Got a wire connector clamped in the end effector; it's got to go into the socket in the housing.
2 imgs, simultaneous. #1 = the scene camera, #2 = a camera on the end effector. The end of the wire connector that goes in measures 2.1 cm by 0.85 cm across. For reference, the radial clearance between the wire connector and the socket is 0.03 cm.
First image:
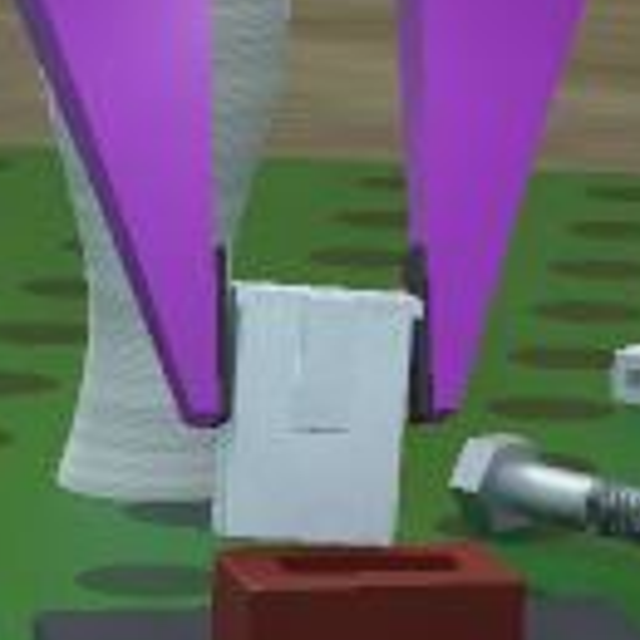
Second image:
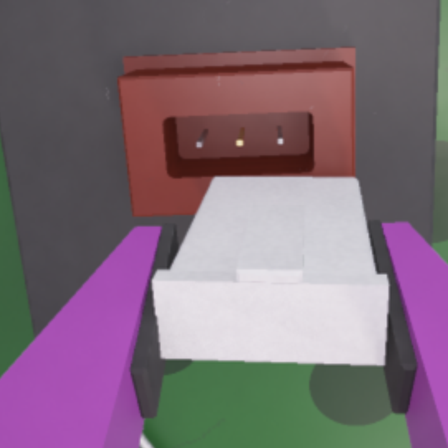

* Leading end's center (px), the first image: (301, 538)
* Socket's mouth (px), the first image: (368, 563)
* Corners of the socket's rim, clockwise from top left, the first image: (271, 557), (448, 552), (466, 569), (287, 574)
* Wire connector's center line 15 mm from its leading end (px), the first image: (312, 414)
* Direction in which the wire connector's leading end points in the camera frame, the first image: [-0.09, 0.99, 0.09]
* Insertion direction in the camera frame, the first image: [-0.04, 0.98, 0.19]
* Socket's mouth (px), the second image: (239, 145)
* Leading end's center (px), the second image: (284, 203)
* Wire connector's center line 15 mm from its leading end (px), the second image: (278, 251)
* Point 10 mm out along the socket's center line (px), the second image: (235, 162)
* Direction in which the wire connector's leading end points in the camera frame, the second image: [0.07, -0.34, 0.94]
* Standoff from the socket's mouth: 1 mm
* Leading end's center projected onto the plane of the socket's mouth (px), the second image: (284, 200)
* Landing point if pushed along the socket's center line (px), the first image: (301, 548)
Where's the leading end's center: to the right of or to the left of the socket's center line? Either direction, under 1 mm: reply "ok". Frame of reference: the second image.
Right
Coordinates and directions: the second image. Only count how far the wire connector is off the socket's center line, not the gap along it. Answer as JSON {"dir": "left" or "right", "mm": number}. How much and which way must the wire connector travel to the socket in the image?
{"dir": "left", "mm": 7}
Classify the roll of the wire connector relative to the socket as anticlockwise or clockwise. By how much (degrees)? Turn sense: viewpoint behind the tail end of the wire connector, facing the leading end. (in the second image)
2° clockwise
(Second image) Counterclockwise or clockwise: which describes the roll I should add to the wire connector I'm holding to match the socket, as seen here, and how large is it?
Counterclockwise, 2°.
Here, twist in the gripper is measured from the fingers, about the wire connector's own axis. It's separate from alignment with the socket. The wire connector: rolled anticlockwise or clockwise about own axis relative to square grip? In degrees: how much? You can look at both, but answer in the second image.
0°
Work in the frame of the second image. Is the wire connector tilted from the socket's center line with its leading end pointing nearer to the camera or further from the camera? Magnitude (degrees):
5° nearer
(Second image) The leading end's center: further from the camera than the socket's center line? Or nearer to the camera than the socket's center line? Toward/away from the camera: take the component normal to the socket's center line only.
Further
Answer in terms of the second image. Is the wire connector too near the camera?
No
